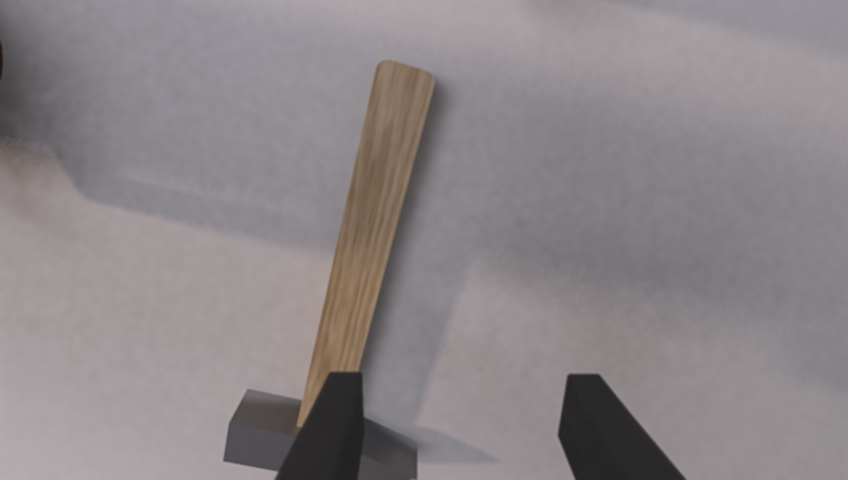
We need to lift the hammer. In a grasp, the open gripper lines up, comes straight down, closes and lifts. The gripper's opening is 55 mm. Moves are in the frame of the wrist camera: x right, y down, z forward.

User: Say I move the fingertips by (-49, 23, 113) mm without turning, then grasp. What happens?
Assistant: It's held firmly, and lifts cleanly.

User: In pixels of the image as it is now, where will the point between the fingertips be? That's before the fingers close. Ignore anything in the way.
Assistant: (353, 368)

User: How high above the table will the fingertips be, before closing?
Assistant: 5 mm

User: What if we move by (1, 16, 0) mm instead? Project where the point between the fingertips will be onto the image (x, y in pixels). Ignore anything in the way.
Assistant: (465, 461)

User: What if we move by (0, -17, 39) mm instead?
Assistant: (453, 319)

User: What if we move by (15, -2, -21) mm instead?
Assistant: (538, 433)

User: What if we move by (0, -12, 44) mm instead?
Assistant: (452, 329)

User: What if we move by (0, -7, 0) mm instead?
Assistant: (463, 381)

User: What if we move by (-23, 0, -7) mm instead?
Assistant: (376, 416)

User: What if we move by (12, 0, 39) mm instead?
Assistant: (487, 365)
